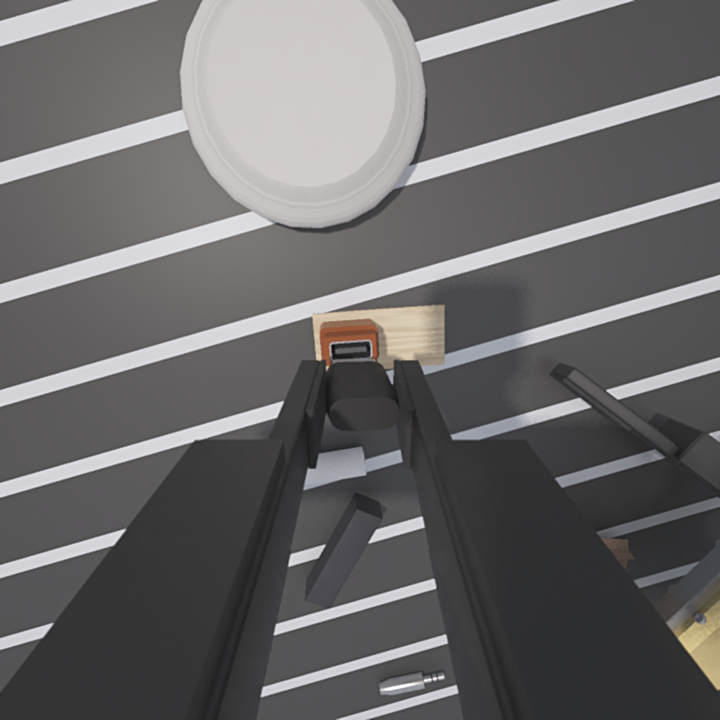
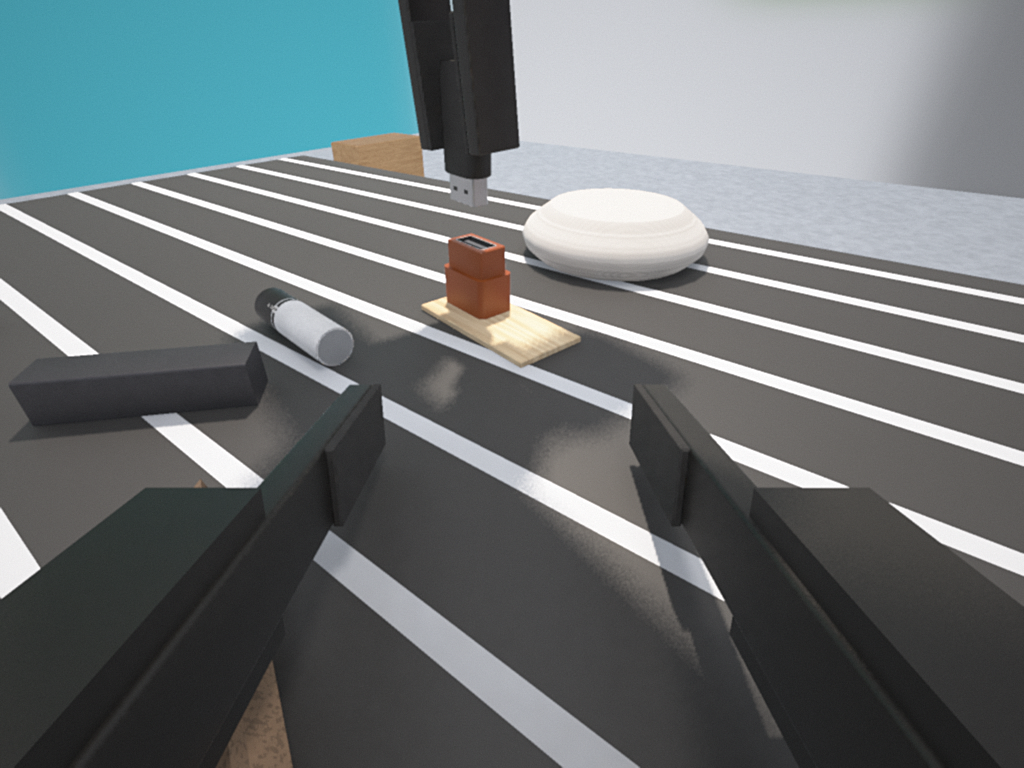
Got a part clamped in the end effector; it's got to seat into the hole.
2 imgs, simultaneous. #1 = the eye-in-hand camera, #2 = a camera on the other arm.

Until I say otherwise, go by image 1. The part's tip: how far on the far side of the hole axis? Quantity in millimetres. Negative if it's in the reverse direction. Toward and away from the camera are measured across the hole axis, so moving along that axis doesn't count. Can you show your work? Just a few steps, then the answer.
Image 1: leading end at [354, 367], hole at [351, 350]
Image 2: leading end at [468, 201], hole at [475, 242]
Let g be the gap along the axis, d the offset away from image 1's camera, and s the offset to the right in image 1
s ≈ -0.3 mm
In image 1 it looks 6.6 mm out along the axis: 0.25 g + 0.97 d = 6.6
In image 2 it looks 14.7 mm out along the axis: 0.95 g - 0.22 d - 0.22 s = 14.7
Solving: g = 16.0 mm, d = 2.7 mm
Answer: 2.7
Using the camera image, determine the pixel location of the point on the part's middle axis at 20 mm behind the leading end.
[357, 384]
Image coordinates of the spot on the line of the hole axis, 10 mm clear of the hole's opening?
[352, 356]
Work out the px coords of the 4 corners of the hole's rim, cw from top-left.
[330, 343], [370, 340], [371, 357], [331, 360]
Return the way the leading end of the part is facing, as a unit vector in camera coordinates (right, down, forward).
[-0.08, -0.27, 0.96]
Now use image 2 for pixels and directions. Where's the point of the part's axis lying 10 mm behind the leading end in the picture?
[467, 173]
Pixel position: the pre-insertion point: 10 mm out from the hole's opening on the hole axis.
[474, 216]
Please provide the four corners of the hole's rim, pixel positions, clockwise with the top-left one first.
[455, 239], [470, 235], [496, 245], [481, 249]
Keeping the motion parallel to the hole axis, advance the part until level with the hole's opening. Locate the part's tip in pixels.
[470, 243]
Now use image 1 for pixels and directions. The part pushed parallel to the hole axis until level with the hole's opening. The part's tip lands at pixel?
[351, 356]
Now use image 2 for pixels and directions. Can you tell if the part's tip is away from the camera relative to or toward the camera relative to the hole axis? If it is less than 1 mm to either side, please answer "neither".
toward
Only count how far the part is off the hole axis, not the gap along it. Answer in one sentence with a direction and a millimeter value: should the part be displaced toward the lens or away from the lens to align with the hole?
It should be displaced 1.7 mm away from the lens.
